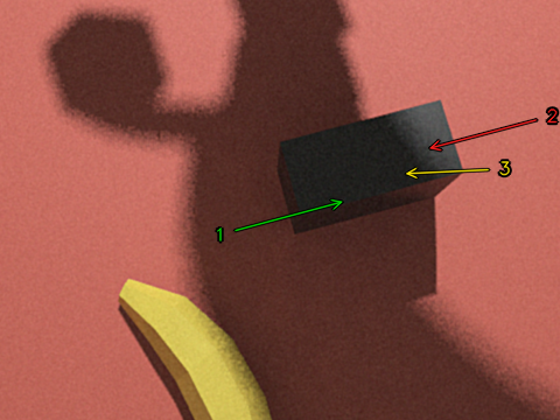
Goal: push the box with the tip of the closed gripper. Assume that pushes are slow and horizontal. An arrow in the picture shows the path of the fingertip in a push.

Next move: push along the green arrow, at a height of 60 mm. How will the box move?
It slides, and turns counterclockwise by about 10° (seen from above).

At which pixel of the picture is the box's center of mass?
[363, 171]

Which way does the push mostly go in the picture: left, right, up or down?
right
